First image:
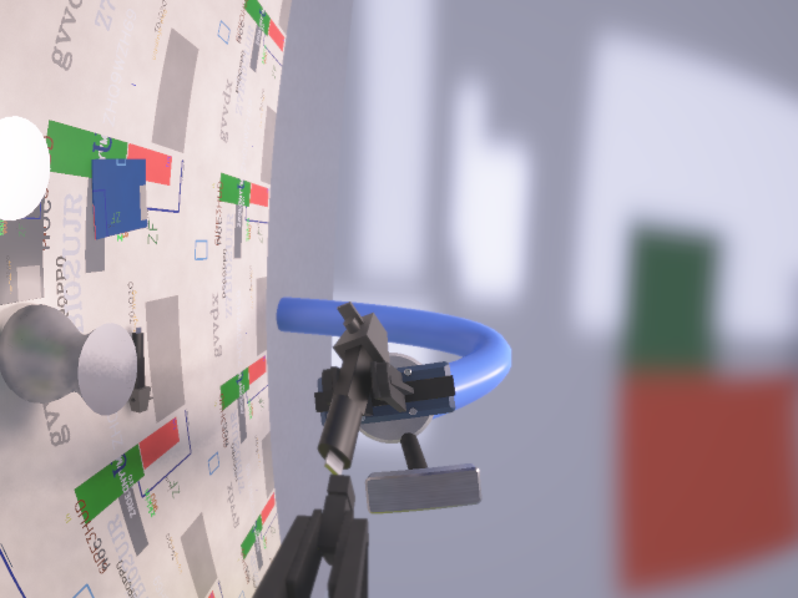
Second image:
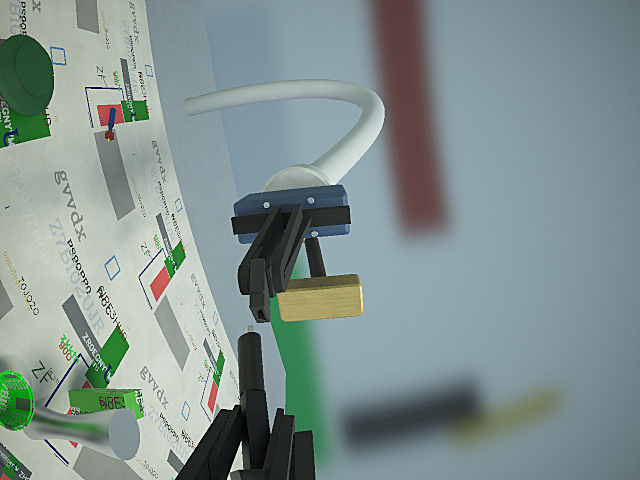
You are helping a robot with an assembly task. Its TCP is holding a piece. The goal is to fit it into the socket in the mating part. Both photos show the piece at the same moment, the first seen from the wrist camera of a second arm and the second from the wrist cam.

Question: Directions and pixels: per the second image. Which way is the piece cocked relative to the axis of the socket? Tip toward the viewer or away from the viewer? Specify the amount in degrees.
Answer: away, 2°

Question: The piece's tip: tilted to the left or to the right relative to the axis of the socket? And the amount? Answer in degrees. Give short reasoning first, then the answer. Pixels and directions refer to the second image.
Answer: Tip at [248, 328]
50 mm back along its center line: [257, 463]
If it were straight, that would be at [251, 463]
The difference has a component of 6.9 px to the right
At about 3.14 px/mm, that's 6.9 / 3.14 = 2.2 mm
Its rear end leans asin(2.2 / 50) = 3° that way, so its tip points to the left
=> left, 3°

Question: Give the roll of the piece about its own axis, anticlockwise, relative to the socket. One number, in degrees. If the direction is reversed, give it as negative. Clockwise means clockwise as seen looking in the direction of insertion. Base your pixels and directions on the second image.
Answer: -26

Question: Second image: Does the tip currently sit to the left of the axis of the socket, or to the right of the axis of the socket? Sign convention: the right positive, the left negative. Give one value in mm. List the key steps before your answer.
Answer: Tip at [248, 328], socket at [260, 315]
Gap along the axis ≈ 5.3 mm
Pushed straight in, it lands at [248, 316]
Its miss has a component of 11.6 px to the left
Scale that way ≈ 2.59 px/mm
Offset = 11.6 / 2.59 = 4.5 mm
=> -4.5

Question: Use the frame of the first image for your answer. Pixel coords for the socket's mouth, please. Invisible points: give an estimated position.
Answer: [343, 485]

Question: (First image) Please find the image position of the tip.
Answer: [331, 469]

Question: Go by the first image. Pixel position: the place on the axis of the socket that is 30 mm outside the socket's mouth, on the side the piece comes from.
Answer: [356, 410]

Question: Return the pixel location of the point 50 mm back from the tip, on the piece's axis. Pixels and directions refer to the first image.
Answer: [360, 362]

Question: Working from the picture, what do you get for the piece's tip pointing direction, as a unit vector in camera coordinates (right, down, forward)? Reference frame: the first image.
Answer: [-0.11, 0.54, -0.84]

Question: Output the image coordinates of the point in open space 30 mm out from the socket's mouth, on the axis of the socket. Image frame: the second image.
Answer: [261, 391]

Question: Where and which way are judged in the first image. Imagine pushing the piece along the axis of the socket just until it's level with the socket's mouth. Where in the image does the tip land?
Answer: [328, 484]

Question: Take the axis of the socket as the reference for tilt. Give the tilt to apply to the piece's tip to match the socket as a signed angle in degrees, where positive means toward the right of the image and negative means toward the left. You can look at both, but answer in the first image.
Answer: +3°
